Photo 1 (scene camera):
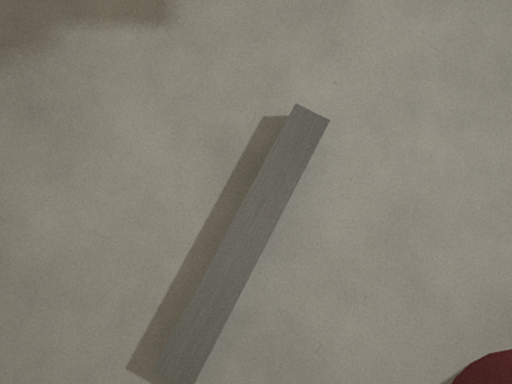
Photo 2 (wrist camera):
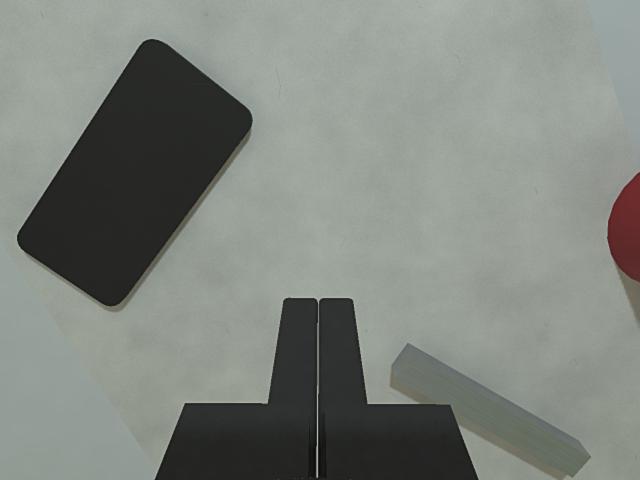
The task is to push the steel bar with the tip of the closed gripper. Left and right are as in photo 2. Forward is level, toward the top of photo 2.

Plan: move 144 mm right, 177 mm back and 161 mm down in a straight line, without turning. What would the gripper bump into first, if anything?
The steel bar
